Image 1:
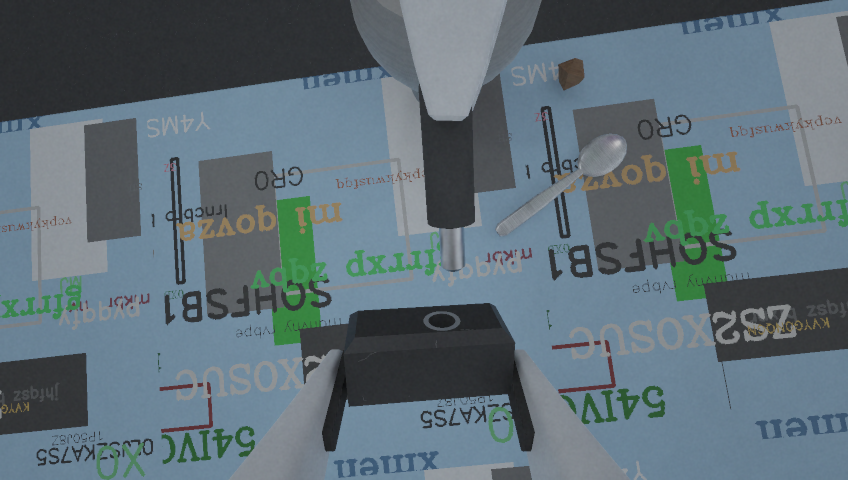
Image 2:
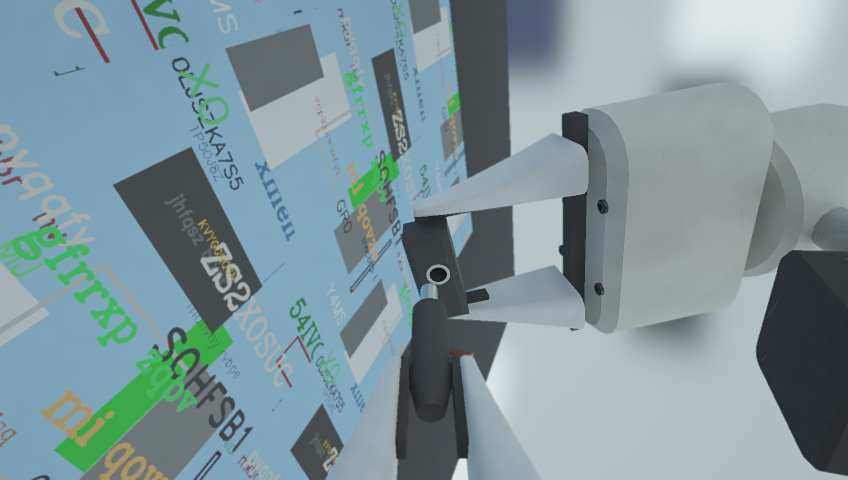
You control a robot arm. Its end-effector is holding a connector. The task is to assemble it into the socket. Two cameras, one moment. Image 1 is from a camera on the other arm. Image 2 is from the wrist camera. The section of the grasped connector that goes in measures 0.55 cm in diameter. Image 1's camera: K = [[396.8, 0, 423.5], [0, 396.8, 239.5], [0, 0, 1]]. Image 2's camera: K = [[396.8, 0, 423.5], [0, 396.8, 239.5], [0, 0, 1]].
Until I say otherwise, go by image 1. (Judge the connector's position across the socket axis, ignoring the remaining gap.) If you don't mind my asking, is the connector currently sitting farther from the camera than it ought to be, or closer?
farther
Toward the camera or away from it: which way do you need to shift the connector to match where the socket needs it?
Toward
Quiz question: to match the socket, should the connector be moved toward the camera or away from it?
Toward it
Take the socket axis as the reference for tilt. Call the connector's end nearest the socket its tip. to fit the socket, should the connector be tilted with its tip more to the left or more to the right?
left
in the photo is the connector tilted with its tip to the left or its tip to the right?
right
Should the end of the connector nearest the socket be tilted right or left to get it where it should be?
left
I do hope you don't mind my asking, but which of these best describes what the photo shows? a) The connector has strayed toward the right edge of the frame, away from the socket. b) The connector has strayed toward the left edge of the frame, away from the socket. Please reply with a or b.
a
